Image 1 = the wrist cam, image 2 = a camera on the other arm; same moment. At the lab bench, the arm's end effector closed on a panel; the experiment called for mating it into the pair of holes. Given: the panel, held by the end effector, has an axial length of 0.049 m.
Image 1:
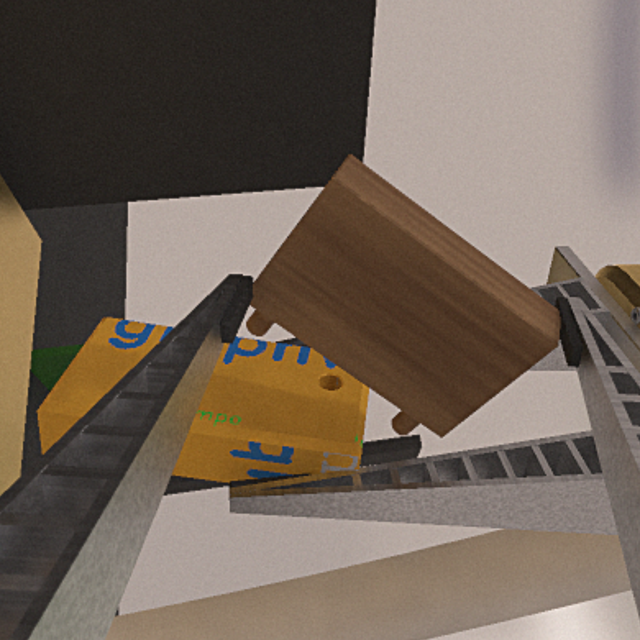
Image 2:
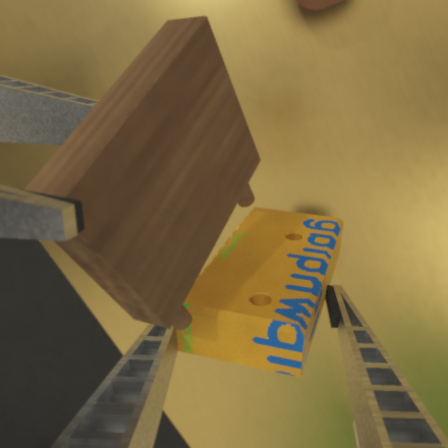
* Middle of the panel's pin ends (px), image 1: (328, 378)
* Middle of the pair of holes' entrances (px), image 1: (250, 369)
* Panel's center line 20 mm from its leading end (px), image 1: (374, 331)
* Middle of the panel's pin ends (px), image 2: (217, 257)
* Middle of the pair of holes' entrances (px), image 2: (279, 263)
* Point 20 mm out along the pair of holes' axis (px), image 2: (281, 203)
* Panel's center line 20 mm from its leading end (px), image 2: (186, 205)
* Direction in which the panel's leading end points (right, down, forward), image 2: [0.29, 0.56, 0.78]
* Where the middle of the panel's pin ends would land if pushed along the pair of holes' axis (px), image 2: (219, 291)
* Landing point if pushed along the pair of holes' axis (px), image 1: (323, 414)

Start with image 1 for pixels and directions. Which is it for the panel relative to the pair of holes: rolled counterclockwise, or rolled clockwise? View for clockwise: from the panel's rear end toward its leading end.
Clockwise

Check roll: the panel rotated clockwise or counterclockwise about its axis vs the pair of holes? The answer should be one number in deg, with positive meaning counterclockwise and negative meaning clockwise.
-9

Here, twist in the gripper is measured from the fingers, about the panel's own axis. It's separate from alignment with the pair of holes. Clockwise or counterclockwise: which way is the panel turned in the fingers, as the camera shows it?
clockwise

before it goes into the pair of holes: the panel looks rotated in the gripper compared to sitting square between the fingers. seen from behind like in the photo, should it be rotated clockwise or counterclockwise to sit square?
counterclockwise

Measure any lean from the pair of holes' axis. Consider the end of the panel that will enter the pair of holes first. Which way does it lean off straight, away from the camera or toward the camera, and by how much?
Away from the camera, 15°

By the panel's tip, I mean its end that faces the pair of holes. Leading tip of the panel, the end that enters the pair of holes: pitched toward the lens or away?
Away

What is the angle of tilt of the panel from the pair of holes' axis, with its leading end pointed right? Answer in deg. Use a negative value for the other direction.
-24

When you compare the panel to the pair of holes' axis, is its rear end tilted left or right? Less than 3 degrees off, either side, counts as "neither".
Right

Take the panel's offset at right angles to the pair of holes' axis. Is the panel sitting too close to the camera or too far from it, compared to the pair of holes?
Too close

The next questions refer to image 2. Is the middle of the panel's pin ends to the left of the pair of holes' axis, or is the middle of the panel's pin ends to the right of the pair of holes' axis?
Left

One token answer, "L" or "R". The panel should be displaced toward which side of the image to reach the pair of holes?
R
